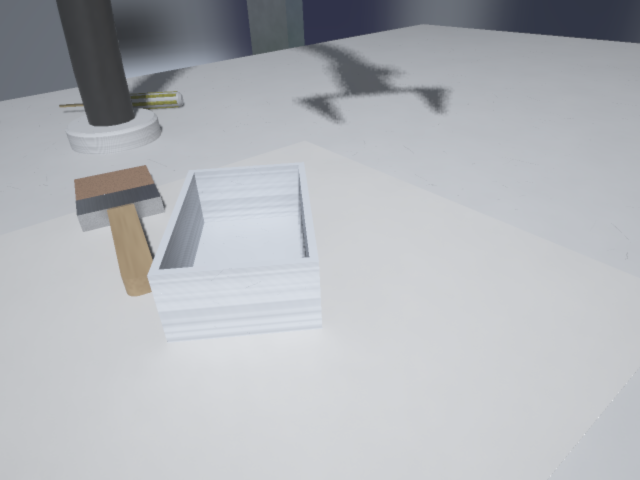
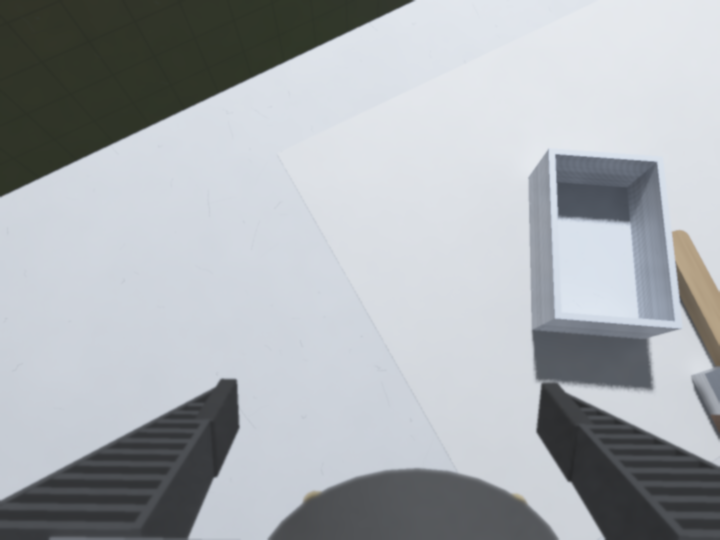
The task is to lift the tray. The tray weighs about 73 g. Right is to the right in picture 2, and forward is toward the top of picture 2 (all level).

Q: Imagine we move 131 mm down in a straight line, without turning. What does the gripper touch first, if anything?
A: Nothing
